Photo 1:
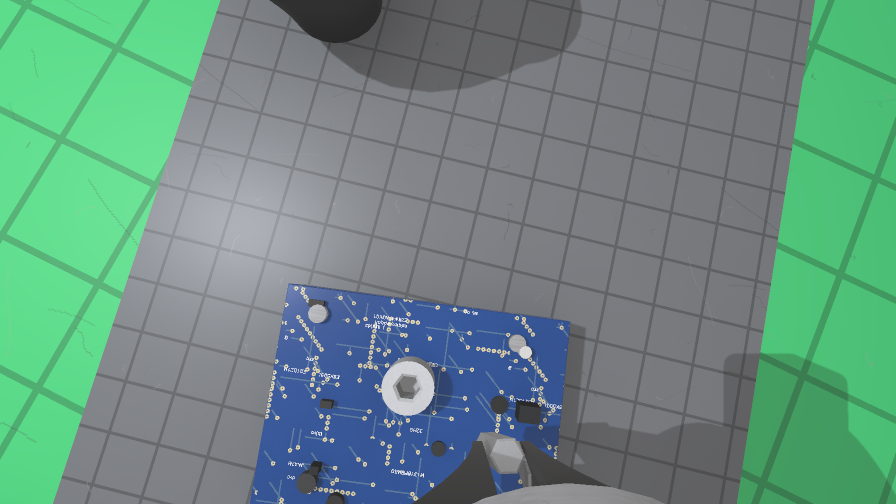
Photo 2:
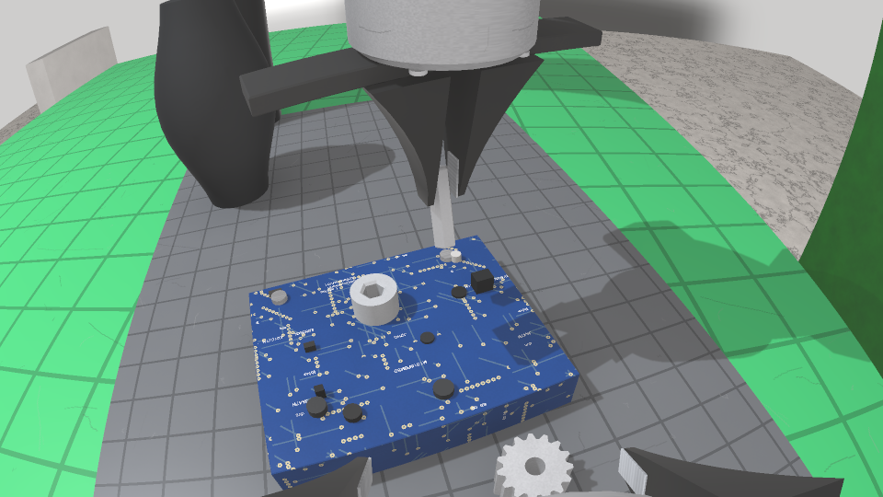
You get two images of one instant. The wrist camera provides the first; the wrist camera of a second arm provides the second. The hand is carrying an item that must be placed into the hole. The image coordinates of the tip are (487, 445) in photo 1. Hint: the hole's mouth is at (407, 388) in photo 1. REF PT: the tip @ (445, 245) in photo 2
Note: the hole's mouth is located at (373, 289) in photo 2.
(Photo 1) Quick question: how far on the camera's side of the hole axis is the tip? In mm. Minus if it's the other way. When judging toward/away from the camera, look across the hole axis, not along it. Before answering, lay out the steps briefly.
Photo 1: tip at (487, 445), hole at (407, 388)
Photo 2: tip at (445, 245), hole at (373, 289)
Let g be the gap along the axis, d the offset away from photo 1's camera, and s the offset to the right in photo 1
s ≈ 27.9 mm
In photo 1 it looks 7.6 mm out along the axis: 0.24 g + 0.9 d - 0.35 s = 7.6
In photo 2 it looks 12.4 mm out along the axis: 0.74 g - 0.64 d + 0.19 s = 12.4
Solving: g = 21.4 mm, d = 13.6 mm
So: -13.6
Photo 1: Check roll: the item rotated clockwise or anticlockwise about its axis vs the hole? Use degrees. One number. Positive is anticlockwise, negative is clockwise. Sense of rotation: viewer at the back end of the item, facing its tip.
8
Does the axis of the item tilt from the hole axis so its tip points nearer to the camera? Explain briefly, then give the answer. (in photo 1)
Tip at (487, 445)
30 mm back along its center line: (506, 455)
If it were straight, that would be at (501, 491)
The difference has a component of 33.6 px nearer to the camera
At about 4.17 px/mm, that's 33.6 / 4.17 = 8.1 mm
Its back end leans asin(8.1 / 30) = 16° that way, so its tip points further from the camera
So: no
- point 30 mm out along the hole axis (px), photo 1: (399, 411)
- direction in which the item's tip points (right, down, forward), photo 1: [-0.07, 0.37, 0.93]
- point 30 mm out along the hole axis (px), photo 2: (364, 231)
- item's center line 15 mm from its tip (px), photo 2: (441, 208)
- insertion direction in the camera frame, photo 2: [0.03, 0.79, 0.62]
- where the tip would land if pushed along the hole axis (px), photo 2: (446, 285)
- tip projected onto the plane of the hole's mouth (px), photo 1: (481, 424)
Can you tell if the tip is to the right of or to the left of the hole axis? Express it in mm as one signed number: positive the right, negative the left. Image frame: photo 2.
31.0
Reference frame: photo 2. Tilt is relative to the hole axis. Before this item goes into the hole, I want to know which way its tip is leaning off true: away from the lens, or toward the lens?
Toward the lens
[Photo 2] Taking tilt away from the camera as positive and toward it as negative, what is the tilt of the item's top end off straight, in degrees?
+16°
